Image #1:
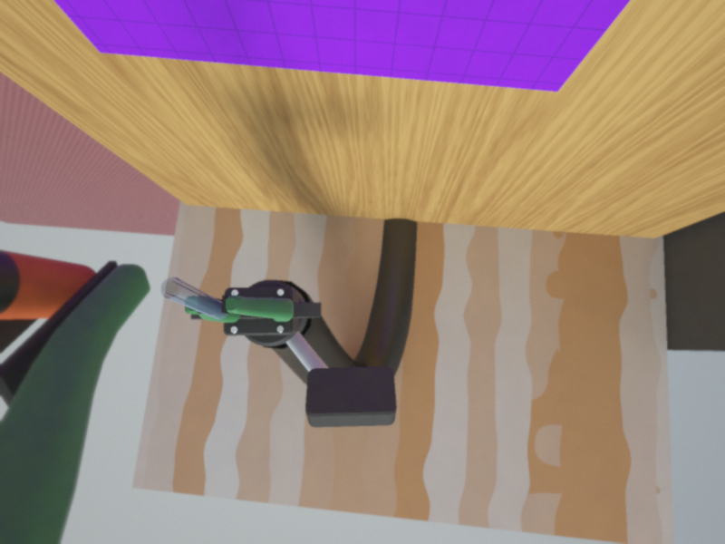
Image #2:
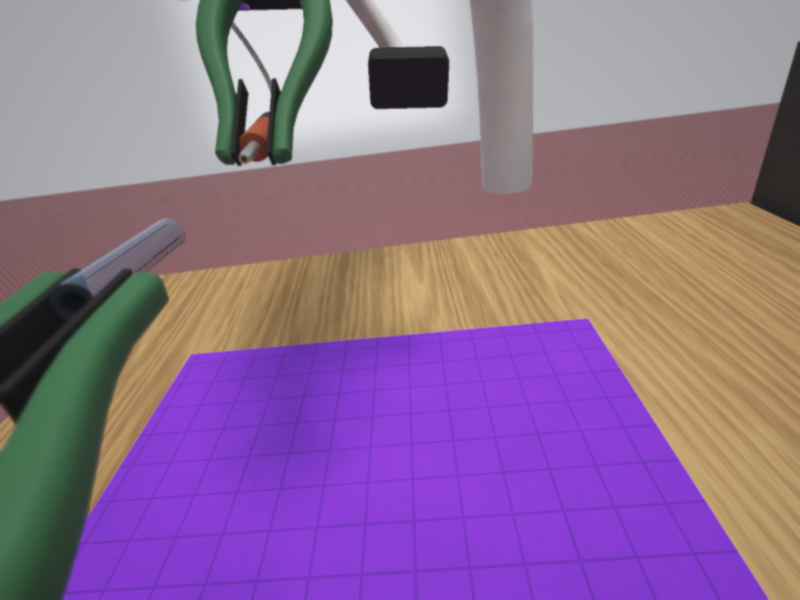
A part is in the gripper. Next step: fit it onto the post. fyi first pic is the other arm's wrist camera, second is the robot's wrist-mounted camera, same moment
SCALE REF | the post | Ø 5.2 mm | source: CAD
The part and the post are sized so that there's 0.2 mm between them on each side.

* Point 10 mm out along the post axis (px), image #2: (237, 167)
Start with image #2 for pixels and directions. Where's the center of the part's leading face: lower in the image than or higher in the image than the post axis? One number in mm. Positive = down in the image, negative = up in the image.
5
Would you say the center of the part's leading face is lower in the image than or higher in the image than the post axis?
Lower
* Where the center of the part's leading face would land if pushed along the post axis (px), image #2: (223, 172)
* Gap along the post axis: 54 mm
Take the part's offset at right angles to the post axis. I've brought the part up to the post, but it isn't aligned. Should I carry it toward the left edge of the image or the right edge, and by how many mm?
The right edge, 9 mm
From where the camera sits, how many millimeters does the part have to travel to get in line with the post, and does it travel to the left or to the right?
9 mm, to the right
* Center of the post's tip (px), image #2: (244, 159)
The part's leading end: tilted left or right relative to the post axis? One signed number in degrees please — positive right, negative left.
-3.4
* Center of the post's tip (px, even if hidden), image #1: (116, 294)
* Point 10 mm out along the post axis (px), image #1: (135, 295)
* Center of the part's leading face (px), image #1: (171, 287)
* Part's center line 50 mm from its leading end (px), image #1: (219, 310)
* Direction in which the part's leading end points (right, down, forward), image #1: [-0.06, -0.28, -0.96]
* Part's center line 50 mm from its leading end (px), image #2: (78, 300)
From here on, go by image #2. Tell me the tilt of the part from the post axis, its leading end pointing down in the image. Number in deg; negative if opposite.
10.2
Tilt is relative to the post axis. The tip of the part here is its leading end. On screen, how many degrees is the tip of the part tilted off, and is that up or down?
10.2°, down
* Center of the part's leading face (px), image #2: (170, 232)
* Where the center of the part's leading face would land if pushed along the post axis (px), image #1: (83, 275)
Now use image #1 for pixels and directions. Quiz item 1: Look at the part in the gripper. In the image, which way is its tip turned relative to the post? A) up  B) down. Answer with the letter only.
A
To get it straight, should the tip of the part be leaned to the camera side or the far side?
Lean it 4.8° to the camera side.
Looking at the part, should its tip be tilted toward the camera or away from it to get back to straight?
toward
